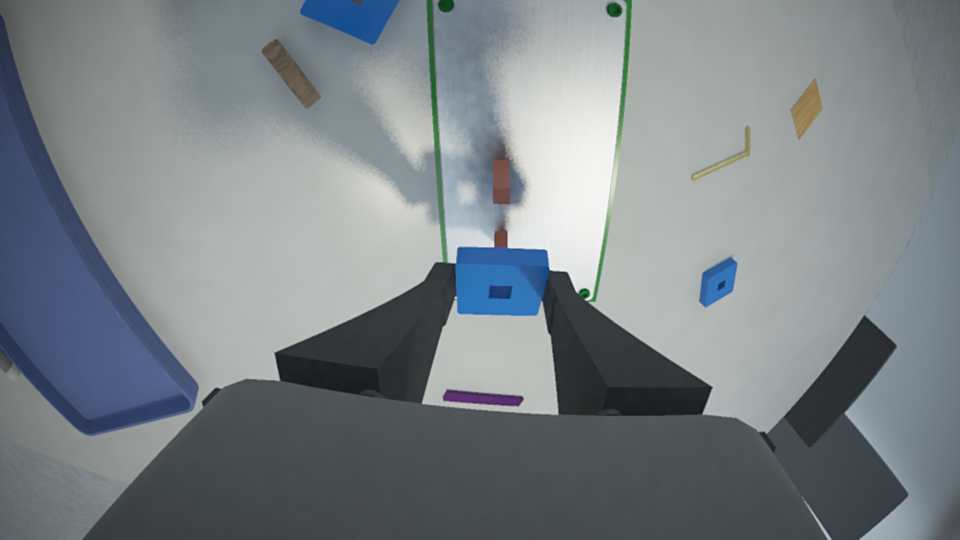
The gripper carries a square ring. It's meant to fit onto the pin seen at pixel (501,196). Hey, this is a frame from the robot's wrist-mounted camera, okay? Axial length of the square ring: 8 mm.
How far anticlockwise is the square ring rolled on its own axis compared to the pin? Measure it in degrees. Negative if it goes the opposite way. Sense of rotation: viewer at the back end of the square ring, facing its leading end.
-3

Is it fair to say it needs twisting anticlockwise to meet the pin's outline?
Yes

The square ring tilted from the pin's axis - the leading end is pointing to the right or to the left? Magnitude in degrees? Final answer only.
left, 1°

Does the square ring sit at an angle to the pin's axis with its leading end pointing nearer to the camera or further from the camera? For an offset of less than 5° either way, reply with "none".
nearer

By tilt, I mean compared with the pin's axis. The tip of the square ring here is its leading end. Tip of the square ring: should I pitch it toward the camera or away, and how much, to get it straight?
Away, 17°

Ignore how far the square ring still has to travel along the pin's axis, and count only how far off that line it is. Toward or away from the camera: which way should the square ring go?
Toward the camera

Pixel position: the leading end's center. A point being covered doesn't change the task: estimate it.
(500, 274)

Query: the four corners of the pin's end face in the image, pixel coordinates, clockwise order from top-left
(492, 188), (510, 188), (510, 204), (492, 204)

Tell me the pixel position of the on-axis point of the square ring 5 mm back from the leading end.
(500, 285)

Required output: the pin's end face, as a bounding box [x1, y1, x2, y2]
[492, 188, 510, 204]

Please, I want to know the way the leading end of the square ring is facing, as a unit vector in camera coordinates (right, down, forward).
[0.02, -0.79, 0.62]

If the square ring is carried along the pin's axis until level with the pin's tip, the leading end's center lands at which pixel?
(500, 260)

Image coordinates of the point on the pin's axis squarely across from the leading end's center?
(501, 207)

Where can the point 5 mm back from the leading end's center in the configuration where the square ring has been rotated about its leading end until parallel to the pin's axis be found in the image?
(499, 282)

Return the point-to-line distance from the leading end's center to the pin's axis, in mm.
28.1 mm
